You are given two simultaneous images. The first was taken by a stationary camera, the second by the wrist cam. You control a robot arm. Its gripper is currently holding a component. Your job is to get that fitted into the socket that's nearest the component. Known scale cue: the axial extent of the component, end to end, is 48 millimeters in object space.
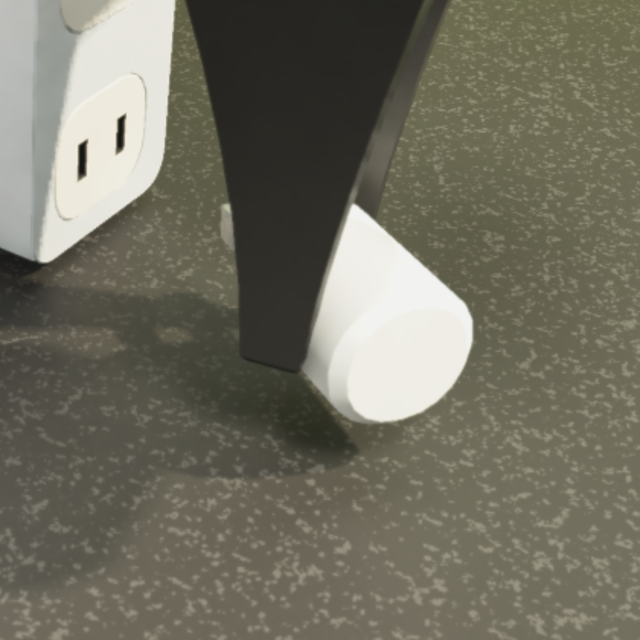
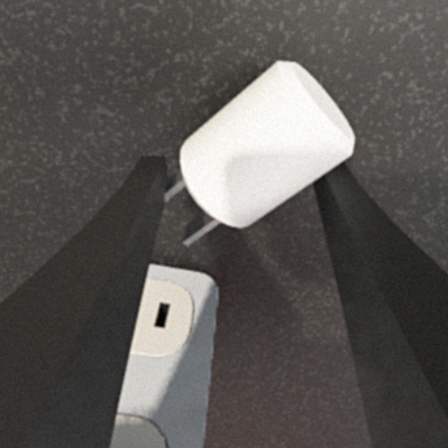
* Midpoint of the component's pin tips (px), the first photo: [258, 212]
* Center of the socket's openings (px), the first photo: [101, 147]
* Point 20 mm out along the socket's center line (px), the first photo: [195, 179]
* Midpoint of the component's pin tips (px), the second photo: [166, 221]
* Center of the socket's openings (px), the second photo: [140, 311]
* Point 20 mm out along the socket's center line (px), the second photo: [146, 261]
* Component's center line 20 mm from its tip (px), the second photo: [225, 176]
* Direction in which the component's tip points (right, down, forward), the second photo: [-0.72, 0.59, 0.35]
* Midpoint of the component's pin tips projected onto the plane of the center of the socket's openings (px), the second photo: [152, 313]
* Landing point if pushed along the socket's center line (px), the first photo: [90, 154]

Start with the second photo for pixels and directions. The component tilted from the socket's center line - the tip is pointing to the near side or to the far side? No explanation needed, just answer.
Far side

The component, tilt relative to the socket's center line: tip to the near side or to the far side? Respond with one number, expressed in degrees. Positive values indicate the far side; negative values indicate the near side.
7

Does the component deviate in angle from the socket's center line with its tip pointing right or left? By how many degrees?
Left, 34°

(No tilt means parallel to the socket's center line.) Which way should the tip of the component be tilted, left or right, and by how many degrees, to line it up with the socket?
Right, 34 degrees

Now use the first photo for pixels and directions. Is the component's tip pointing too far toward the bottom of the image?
No
